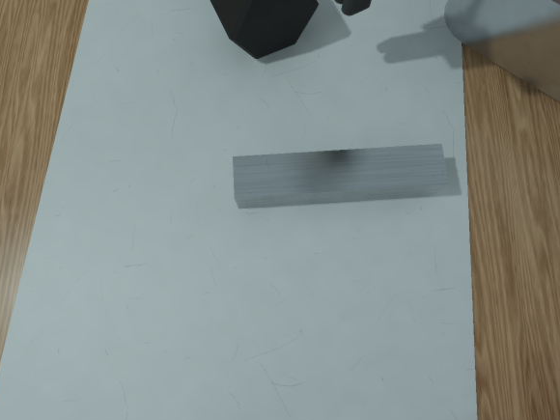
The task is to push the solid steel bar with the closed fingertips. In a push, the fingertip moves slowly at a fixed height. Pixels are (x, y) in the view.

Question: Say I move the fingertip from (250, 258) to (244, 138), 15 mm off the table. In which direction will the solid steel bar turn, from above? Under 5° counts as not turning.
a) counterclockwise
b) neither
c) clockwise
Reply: c
